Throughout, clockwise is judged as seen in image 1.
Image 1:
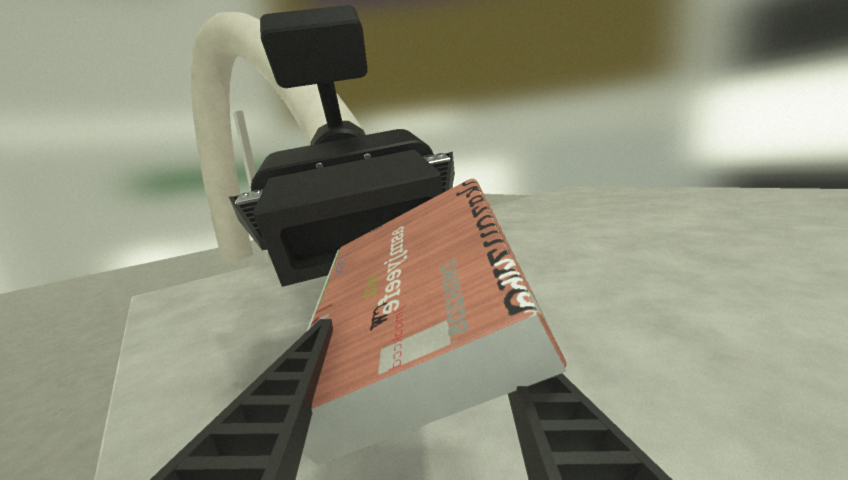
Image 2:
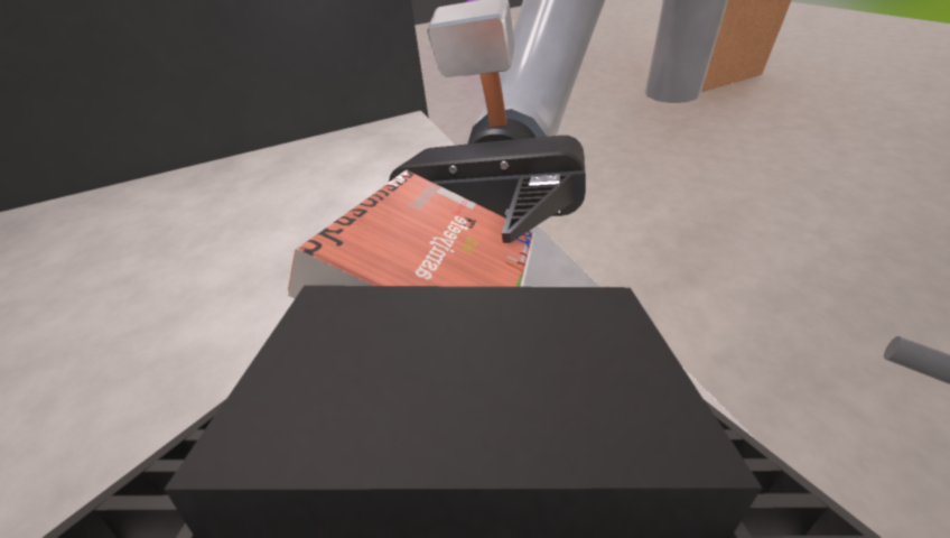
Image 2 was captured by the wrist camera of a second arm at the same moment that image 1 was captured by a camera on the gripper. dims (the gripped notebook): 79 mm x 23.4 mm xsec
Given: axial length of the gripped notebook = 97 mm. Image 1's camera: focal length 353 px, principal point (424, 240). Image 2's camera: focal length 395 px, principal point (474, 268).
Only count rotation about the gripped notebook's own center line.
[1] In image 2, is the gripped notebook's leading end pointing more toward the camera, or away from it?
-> Toward
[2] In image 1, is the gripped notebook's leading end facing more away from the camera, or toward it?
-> Away
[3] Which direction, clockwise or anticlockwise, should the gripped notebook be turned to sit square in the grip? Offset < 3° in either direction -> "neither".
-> Clockwise
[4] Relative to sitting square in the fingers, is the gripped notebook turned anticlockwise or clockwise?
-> Anticlockwise
